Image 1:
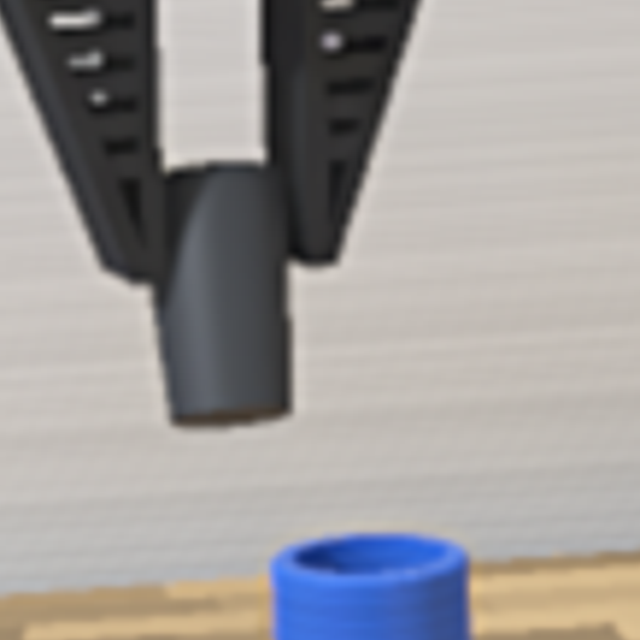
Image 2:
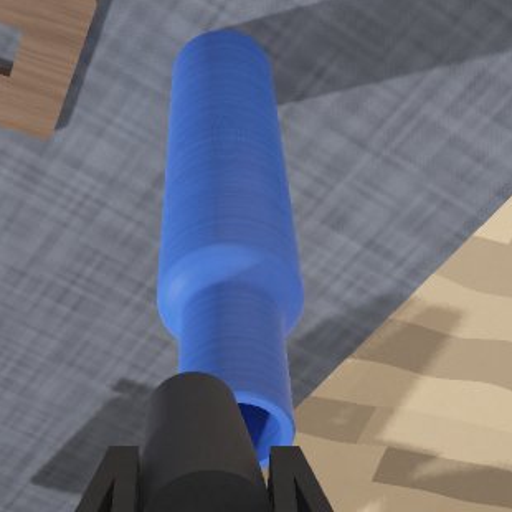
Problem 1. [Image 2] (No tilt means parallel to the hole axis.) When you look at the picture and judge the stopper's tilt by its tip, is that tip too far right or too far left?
The tip is too far left.

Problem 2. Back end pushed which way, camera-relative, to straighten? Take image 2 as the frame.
Away from the camera.

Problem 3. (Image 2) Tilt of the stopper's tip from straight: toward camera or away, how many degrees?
Away, 18.9°

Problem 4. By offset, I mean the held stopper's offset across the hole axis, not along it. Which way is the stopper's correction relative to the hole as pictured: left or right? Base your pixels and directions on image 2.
Right

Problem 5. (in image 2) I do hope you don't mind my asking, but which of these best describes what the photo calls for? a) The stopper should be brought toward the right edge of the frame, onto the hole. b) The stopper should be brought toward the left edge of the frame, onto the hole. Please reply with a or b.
a

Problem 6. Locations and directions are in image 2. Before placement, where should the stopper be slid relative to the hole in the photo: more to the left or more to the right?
It should be slid more to the right.

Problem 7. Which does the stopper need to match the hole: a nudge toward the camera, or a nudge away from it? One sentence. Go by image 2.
It needs a nudge away from the camera.
